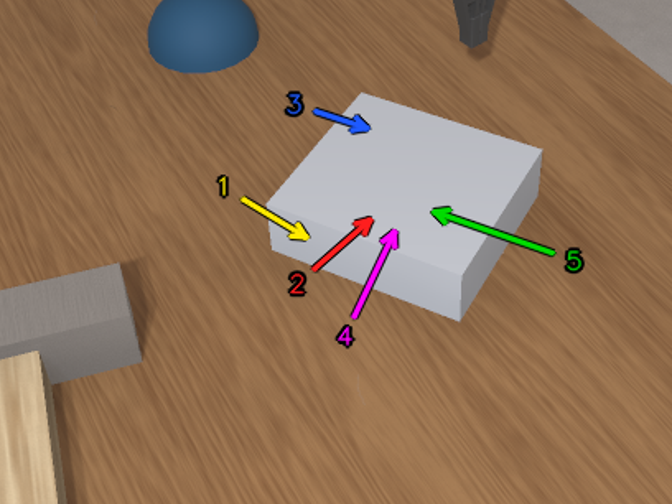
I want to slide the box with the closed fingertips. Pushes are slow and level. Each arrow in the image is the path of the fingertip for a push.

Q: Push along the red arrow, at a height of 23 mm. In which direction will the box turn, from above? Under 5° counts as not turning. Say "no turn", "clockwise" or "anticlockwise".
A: no turn
